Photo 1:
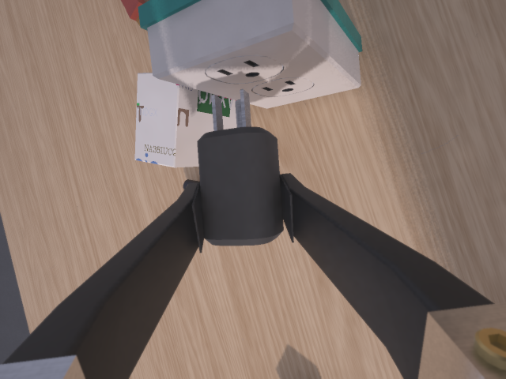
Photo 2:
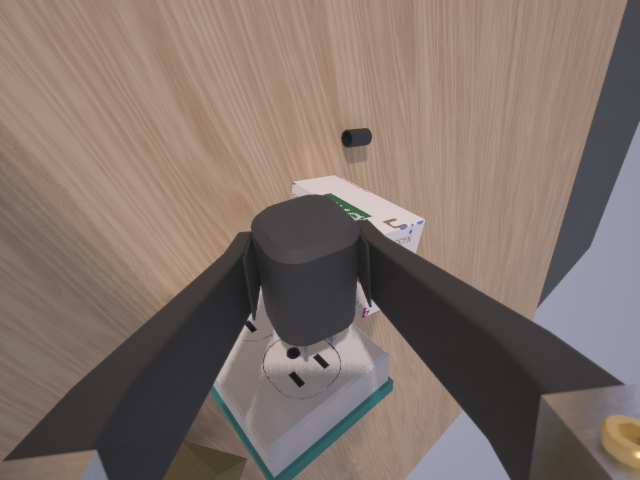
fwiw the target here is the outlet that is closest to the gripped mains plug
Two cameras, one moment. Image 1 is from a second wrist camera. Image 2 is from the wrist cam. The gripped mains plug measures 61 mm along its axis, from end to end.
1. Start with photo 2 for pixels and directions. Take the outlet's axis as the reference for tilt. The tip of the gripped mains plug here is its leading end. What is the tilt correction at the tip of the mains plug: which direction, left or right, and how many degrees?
Right, 1.7°

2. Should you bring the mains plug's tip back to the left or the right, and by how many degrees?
The right, 1.7°

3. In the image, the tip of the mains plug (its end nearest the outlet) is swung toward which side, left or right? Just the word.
left

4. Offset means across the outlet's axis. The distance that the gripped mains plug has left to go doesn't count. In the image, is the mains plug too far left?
No

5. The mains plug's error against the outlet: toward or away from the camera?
Away

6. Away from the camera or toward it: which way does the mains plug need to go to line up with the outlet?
toward

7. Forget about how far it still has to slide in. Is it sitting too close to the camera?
No

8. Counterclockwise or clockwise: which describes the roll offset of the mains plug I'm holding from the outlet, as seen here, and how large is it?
Clockwise, 11.6°.

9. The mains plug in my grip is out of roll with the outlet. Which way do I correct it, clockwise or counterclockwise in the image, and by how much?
Counterclockwise, by 11.6°.

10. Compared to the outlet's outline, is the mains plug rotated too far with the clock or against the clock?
with

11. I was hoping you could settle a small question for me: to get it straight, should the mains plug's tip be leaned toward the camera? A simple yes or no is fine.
Yes
